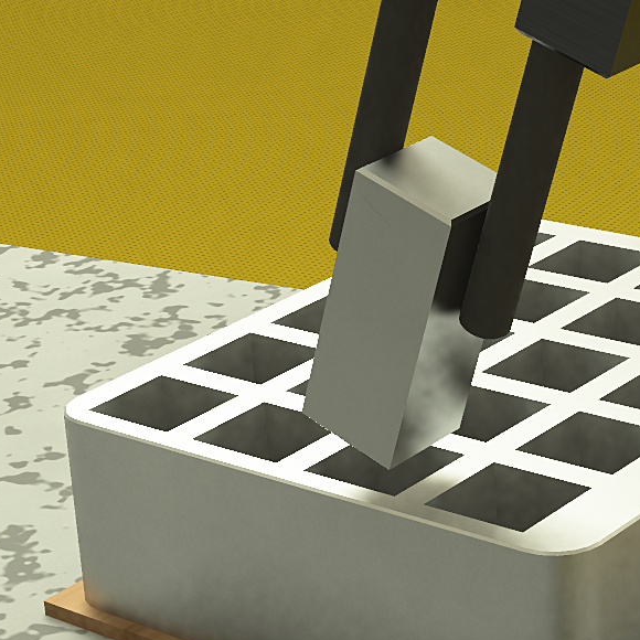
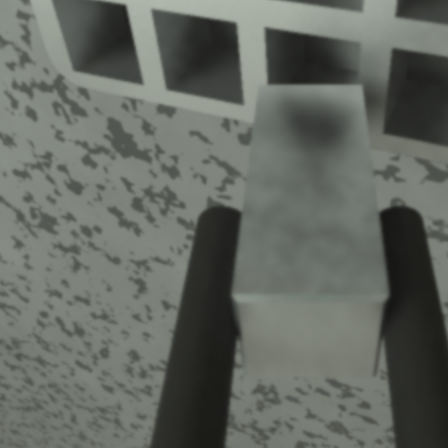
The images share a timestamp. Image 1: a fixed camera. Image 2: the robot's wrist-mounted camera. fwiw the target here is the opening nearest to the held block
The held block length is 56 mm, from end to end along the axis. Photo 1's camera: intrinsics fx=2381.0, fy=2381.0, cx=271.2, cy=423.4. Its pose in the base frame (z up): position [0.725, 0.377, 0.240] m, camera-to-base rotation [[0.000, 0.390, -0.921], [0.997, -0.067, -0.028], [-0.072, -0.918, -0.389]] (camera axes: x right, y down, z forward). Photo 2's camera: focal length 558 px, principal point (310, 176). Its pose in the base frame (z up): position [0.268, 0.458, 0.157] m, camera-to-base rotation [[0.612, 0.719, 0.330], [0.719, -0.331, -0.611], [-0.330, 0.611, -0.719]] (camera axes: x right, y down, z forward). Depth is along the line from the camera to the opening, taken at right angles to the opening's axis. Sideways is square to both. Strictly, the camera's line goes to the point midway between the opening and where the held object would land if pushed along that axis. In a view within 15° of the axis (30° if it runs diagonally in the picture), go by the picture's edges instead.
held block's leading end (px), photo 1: (380, 423)
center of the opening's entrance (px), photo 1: (384, 462)
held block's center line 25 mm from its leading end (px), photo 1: (406, 317)
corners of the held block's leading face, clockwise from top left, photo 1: (306, 416), (372, 379), (453, 430), (387, 469)
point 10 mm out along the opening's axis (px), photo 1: (381, 415)
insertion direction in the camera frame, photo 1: [0.07, 0.92, 0.39]
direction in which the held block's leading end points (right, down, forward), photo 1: [-0.17, 0.79, 0.59]
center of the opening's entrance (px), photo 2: (311, 79)
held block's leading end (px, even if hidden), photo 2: (310, 124)
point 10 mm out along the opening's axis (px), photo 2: (296, 100)
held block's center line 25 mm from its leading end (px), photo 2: (310, 201)
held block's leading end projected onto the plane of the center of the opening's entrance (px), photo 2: (325, 99)
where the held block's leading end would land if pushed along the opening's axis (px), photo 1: (383, 475)

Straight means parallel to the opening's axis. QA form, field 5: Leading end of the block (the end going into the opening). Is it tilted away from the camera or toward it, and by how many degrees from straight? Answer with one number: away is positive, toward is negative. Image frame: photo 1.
13°

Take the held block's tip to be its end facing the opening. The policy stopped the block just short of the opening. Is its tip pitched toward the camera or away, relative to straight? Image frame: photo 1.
Its tip is pitched away from the camera.

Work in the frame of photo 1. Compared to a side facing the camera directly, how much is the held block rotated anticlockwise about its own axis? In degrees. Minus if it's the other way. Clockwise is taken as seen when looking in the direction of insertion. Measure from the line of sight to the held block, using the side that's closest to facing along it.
-31

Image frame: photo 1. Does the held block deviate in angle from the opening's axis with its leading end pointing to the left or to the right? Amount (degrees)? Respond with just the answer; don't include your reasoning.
14 degrees left

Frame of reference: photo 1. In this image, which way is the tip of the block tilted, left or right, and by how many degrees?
Left, 14 degrees

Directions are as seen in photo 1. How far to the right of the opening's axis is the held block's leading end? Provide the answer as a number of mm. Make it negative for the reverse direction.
-0.4

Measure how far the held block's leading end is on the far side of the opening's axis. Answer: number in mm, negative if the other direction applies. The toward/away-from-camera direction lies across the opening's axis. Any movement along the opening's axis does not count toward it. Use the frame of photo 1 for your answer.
-6.2

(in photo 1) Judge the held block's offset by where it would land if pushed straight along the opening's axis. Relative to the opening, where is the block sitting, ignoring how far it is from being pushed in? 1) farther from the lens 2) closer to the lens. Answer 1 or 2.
2

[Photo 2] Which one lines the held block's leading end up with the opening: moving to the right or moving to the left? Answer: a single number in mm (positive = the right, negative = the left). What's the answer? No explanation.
-5.5

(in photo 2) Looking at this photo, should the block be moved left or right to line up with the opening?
It should be moved left.
